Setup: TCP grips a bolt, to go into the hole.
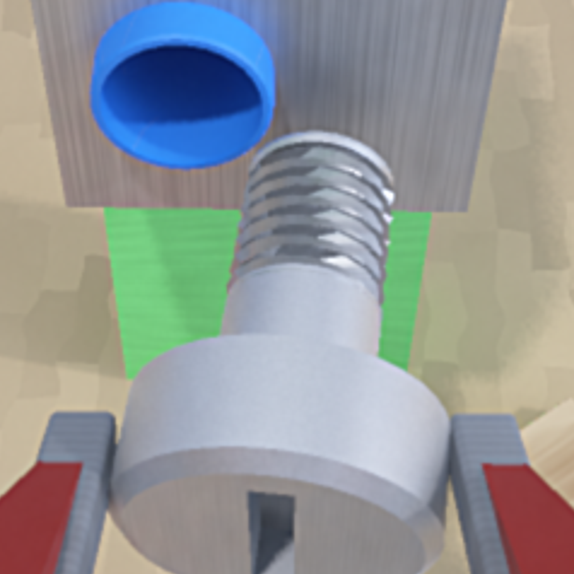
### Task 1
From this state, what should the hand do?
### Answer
Swing the bolt's tail end 6° right and 4° to the near side, pivoting on its tip. Move the bolt 0.018 m left and 0.011 m to the near side. Then slide it straight in.
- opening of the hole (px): (181, 107)
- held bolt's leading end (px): (320, 177)
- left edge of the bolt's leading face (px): (254, 169)
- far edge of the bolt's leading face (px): (317, 218)
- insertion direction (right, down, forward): [0.01, -0.78, 0.62]
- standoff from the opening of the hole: 0.001 m
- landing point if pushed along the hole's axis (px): (320, 170)
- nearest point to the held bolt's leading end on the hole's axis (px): (180, 115)
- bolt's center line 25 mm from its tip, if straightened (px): (324, 326)
